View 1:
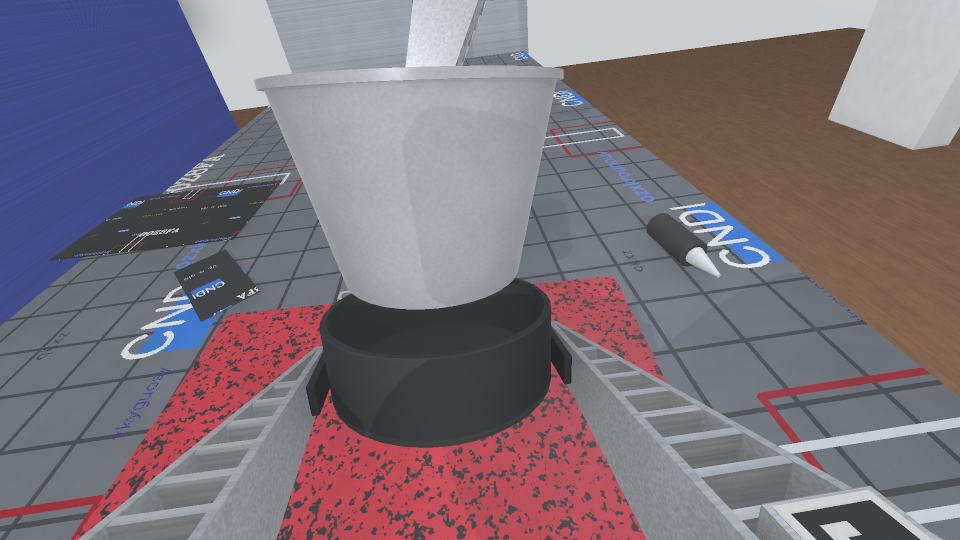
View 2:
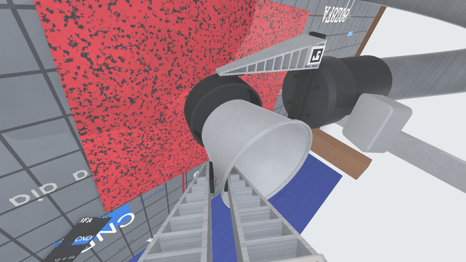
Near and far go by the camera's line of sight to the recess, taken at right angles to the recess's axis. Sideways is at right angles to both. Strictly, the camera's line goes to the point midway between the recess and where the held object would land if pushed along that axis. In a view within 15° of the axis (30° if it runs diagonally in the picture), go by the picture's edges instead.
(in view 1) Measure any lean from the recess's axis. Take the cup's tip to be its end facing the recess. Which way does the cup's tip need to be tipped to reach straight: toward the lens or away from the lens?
Toward the lens, by 7°.

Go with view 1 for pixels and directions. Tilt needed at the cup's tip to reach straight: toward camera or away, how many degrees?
Toward, 7°

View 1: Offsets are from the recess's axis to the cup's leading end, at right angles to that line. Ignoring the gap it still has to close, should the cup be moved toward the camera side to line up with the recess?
Yes

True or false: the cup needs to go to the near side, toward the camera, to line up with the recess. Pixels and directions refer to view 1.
True
